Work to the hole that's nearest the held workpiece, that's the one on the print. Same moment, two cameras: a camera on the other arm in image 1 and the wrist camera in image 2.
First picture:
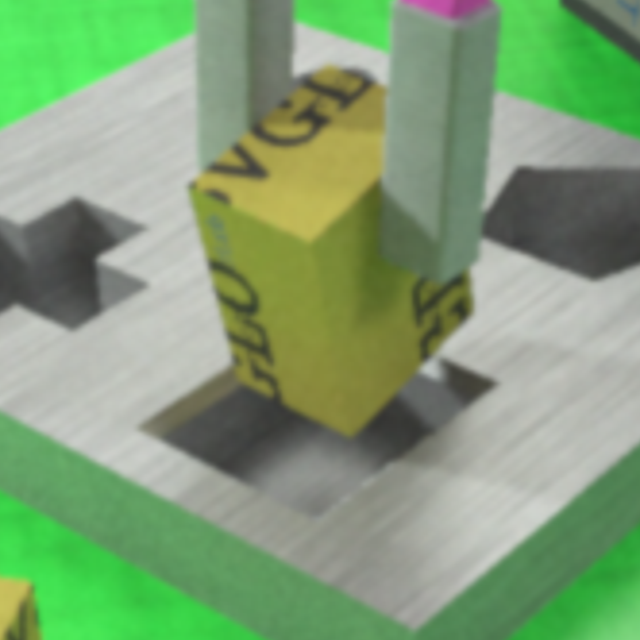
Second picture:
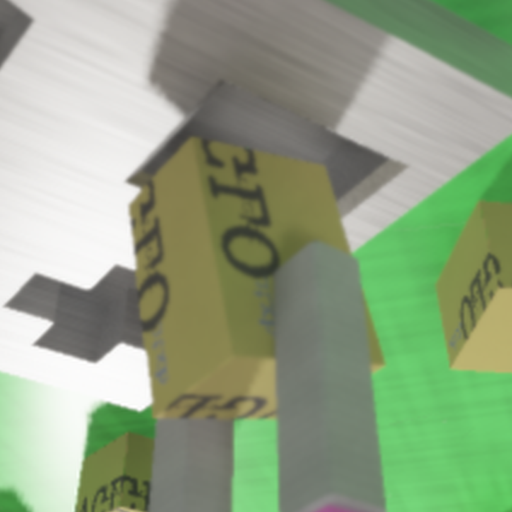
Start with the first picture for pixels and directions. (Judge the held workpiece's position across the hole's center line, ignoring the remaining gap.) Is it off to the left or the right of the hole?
right
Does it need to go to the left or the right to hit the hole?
left
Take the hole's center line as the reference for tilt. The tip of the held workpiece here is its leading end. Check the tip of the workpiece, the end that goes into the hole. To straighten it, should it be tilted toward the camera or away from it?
Toward the camera
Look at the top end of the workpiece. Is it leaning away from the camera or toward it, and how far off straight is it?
Toward the camera, 11.1 degrees
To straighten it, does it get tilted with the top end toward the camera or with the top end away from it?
Top away
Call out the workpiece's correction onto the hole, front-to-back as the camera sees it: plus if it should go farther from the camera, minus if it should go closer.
-5.4 mm
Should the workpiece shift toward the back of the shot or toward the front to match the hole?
Toward the front
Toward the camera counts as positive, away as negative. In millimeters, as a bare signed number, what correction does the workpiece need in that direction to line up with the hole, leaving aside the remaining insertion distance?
5.4
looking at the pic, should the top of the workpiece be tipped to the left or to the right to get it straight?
right
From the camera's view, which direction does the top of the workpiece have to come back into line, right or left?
Right
